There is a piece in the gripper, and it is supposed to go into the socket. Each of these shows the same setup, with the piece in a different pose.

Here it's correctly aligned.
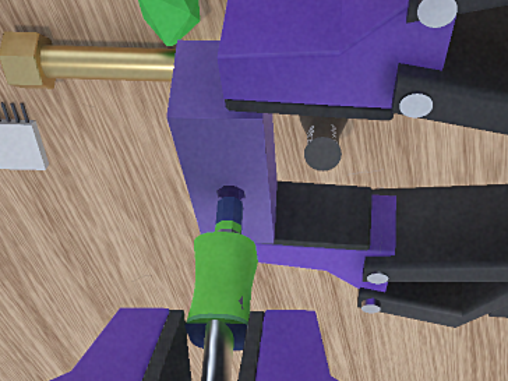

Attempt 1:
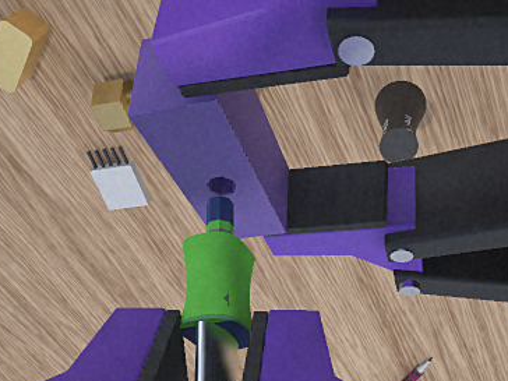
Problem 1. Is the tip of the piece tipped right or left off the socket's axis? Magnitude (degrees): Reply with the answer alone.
Left, 4°
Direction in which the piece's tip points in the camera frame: [-0.05, -0.91, 0.40]

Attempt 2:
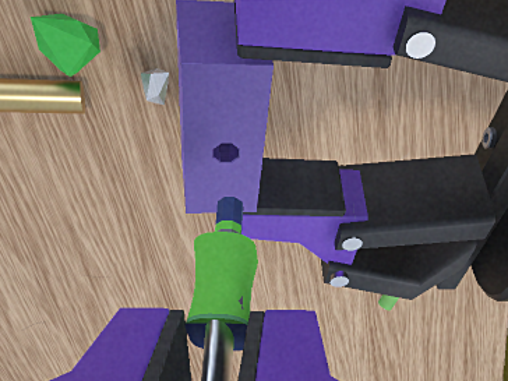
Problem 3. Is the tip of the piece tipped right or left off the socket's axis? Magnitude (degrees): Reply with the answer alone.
Right, 10°
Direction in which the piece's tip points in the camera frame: [0.01, -0.91, 0.41]

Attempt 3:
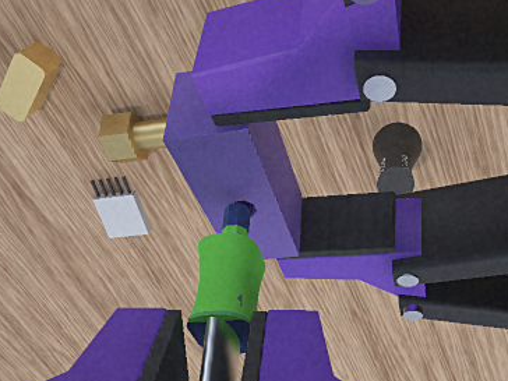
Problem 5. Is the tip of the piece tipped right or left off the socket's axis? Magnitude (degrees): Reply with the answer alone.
0°
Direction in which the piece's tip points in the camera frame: [0.03, -0.88, 0.48]

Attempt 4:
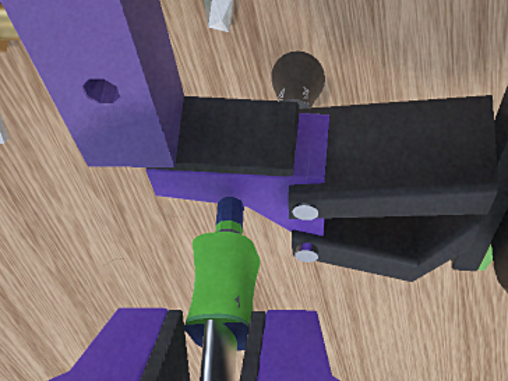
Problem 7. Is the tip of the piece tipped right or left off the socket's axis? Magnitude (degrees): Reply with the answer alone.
0°
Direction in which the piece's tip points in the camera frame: [0.00, -0.91, 0.41]

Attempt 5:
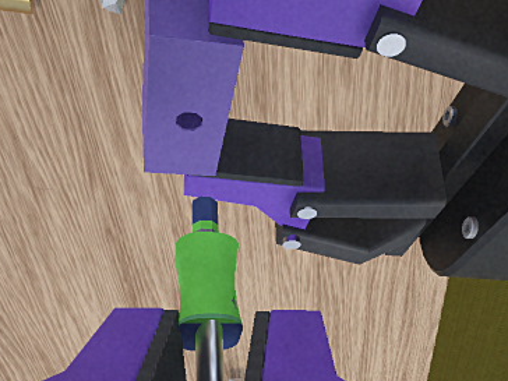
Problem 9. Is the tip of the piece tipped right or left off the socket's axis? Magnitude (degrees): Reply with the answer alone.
Right, 2°
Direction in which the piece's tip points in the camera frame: [-0.10, -0.91, 0.40]

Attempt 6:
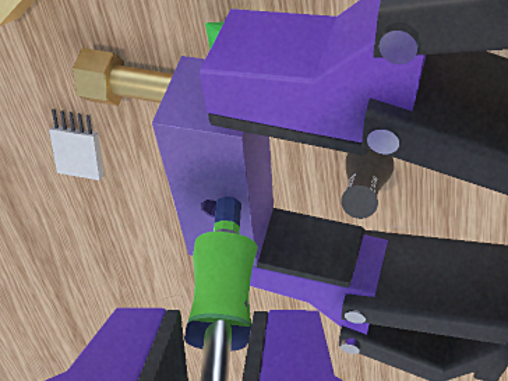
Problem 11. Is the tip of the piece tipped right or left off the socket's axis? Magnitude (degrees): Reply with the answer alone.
Left, 11°
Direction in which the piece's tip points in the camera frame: [0.01, -0.91, 0.41]

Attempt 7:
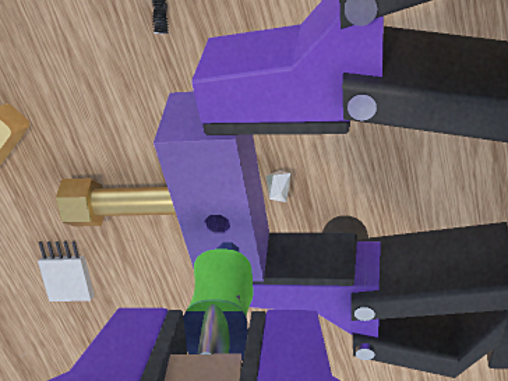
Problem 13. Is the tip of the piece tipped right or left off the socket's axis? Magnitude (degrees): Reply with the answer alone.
Left, 1°
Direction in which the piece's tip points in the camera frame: [-0.04, -0.62, 0.78]
